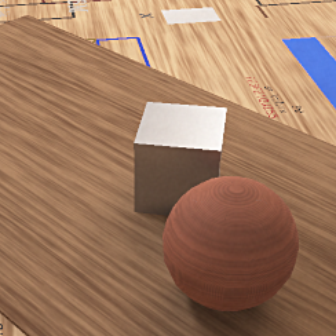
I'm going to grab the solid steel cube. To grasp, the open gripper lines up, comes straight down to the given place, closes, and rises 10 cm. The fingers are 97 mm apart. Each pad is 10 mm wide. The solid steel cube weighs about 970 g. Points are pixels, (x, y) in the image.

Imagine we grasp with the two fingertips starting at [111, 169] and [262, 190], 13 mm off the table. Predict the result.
It's held firmly, and lifts cleanly.
